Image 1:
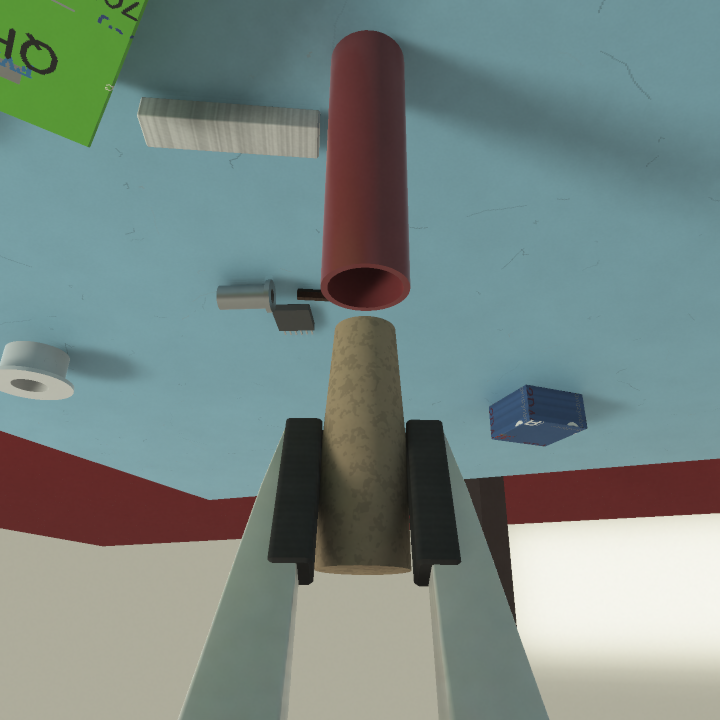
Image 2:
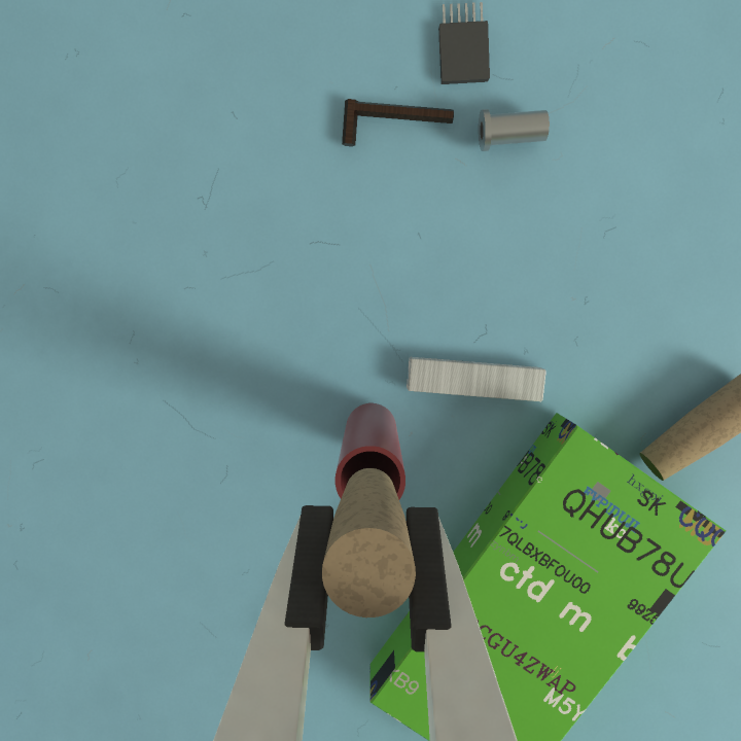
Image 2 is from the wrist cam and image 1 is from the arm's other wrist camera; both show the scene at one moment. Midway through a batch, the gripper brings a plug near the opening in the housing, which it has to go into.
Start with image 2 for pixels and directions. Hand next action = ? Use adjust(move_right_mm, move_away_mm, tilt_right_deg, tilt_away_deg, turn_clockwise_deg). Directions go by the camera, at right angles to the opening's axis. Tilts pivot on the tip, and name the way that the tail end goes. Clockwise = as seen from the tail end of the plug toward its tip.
adjust(0.0, 0.0, 0, 0, 0)
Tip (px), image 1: x=365, y=330
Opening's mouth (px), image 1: x=365, y=288
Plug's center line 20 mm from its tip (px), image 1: x=364, y=427
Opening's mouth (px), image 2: x=370, y=480
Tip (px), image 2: x=370, y=492
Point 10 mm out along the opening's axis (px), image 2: x=370, y=492
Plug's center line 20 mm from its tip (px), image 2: x=369, y=521
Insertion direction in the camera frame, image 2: [0.00, -0.11, 0.99]
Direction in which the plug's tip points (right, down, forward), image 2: [0.00, -0.11, 0.99]
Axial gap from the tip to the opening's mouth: 9.6 mm
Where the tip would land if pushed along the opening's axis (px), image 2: x=370, y=480
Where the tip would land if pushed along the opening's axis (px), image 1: x=365, y=288
